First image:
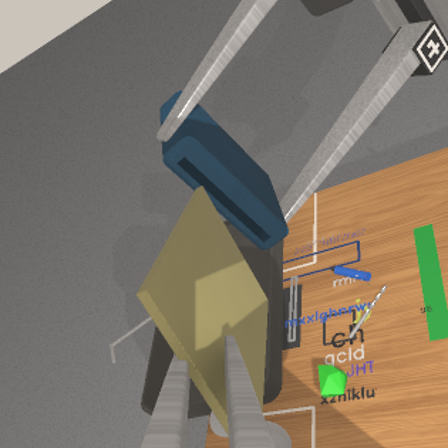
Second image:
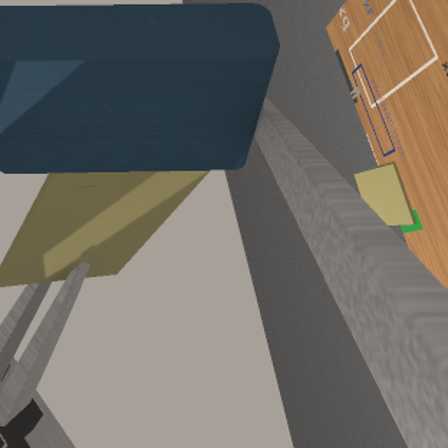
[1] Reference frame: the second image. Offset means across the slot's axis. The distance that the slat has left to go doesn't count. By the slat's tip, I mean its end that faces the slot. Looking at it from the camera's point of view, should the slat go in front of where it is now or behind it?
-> front

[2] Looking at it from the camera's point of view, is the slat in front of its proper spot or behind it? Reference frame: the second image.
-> behind

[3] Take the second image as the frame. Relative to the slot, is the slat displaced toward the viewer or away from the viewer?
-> Away from the viewer

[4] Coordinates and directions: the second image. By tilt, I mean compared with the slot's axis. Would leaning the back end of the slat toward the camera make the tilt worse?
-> Yes

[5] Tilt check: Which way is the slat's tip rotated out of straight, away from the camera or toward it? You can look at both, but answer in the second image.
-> The tip is rotated 2° away from the camera.

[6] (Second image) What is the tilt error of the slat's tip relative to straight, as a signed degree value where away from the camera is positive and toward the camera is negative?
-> +2°

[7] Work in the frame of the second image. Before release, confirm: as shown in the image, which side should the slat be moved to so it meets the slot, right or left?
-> Left

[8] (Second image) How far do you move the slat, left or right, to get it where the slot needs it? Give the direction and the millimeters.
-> 4.7 mm left

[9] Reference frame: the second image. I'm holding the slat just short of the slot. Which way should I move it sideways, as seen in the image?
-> Left.

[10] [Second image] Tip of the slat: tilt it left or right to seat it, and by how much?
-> Left by 21°

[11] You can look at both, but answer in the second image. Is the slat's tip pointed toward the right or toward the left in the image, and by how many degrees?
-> Toward the right, 21°

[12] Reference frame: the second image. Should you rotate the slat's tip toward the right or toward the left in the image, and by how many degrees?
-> Toward the left, 21°
